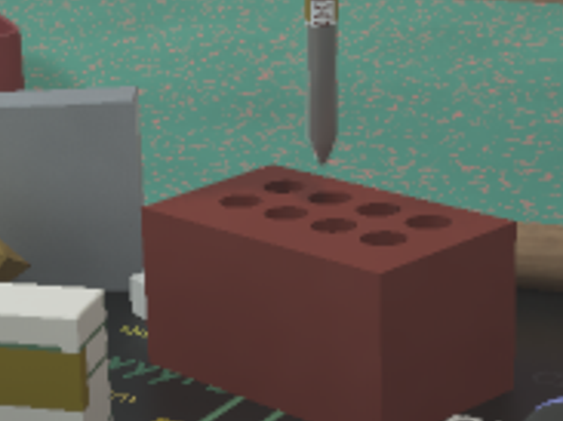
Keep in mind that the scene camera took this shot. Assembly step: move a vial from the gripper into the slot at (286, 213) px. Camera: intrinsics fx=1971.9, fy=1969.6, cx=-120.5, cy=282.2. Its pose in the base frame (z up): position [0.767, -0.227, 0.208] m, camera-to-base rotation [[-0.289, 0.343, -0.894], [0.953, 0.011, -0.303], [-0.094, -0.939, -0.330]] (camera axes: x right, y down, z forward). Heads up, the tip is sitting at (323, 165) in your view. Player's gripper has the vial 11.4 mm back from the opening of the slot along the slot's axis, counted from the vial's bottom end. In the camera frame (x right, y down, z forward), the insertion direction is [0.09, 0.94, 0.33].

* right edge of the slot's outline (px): (308, 212)
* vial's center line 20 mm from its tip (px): (322, 91)
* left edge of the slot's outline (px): (263, 213)
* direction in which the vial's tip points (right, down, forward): [0.09, 0.92, 0.38]
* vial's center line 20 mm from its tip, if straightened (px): (321, 90)
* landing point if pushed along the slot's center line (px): (323, 207)
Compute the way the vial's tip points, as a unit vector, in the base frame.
[-0.05, -0.02, -1.00]
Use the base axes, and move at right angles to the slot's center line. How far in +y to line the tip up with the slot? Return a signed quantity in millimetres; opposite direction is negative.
-9
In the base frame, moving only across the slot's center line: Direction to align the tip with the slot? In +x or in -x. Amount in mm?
Can't tell exactly from this view: somewhere between 1 mm +x and 12 mm +x. I'd look again from closer, or from another side.
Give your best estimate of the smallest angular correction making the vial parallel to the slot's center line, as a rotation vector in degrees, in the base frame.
[1, -3, 0]
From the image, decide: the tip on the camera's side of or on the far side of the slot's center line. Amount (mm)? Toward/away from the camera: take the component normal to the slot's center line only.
Hard to tell from this view: probably between 1 mm to the far side and 12 mm to the far side. I'd look again from closer, or from another side.
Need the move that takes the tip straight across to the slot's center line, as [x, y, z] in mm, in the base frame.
[4.9, -9.2, 0.0]
